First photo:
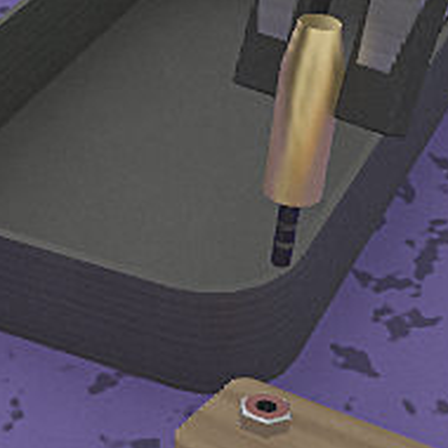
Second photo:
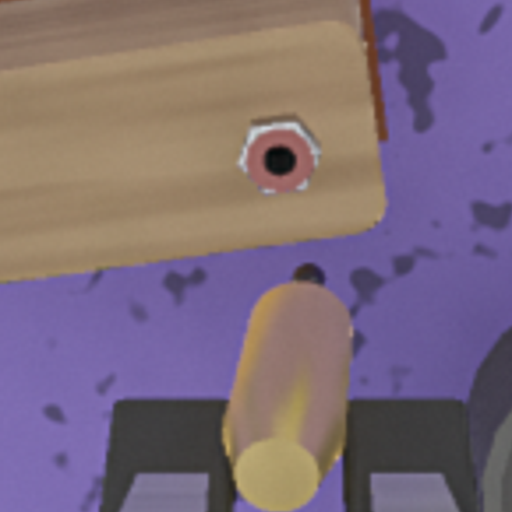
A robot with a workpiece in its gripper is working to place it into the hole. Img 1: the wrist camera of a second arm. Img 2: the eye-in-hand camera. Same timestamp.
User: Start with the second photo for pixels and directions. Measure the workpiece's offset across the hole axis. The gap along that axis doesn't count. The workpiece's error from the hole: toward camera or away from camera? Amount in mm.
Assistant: Away from camera, 2.6 mm.
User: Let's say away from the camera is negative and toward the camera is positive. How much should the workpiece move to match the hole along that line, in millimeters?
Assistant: +2.6 mm
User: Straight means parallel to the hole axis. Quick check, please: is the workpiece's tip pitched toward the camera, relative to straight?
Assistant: No
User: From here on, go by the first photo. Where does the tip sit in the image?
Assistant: (280, 264)
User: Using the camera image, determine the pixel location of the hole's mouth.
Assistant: (266, 406)
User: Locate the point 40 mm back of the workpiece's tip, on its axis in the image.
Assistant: (317, 36)
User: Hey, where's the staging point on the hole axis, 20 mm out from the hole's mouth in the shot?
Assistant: (282, 309)
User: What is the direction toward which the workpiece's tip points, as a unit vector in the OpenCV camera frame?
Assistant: [-0.11, 0.76, 0.64]
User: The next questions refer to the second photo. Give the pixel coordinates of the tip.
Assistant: (309, 277)
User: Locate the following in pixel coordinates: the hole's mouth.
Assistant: (279, 160)
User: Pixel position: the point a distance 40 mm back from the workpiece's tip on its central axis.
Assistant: (279, 461)
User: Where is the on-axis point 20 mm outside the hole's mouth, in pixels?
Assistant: (277, 228)
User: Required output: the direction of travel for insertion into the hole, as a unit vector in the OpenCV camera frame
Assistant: [0.01, -0.48, 0.88]
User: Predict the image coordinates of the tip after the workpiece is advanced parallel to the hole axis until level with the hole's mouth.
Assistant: (308, 181)
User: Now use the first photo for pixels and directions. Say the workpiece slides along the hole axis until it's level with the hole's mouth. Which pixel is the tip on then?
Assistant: (259, 393)
